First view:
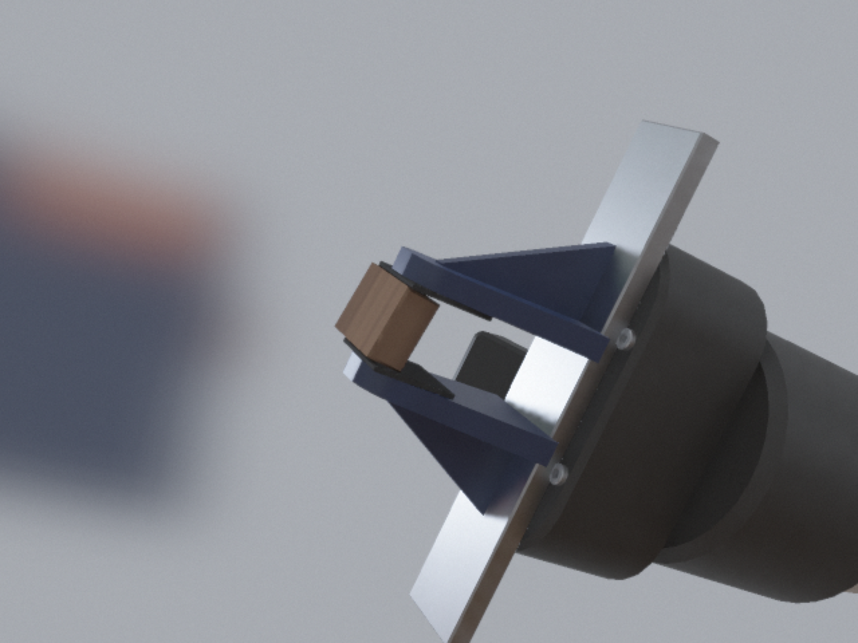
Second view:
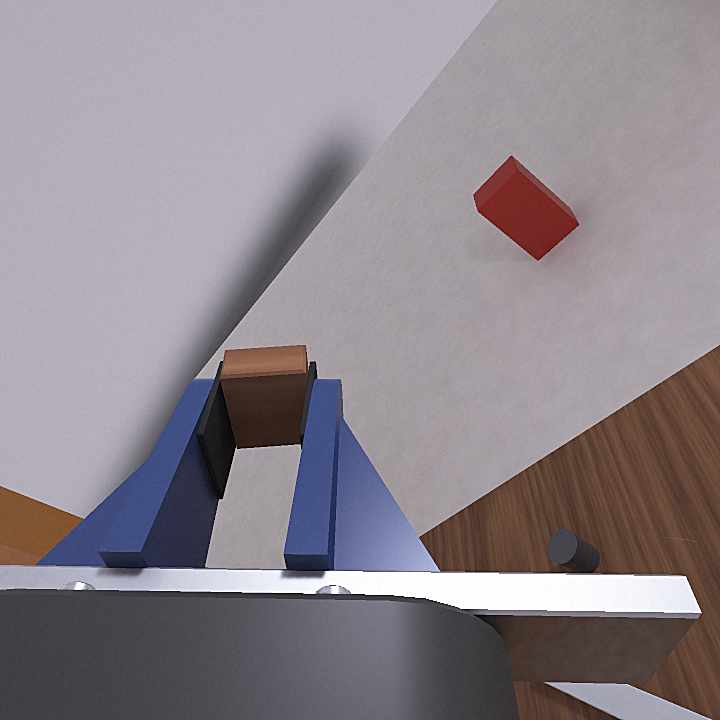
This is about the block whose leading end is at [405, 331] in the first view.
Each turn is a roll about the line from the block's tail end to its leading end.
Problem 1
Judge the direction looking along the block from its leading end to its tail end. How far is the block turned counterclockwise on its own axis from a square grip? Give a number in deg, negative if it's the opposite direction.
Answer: -6

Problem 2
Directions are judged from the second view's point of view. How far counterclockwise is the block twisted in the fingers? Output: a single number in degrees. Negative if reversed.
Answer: 6

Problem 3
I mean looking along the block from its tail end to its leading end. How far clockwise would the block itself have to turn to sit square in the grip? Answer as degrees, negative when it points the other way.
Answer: 6

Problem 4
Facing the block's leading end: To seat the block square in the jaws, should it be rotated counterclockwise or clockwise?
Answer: counterclockwise
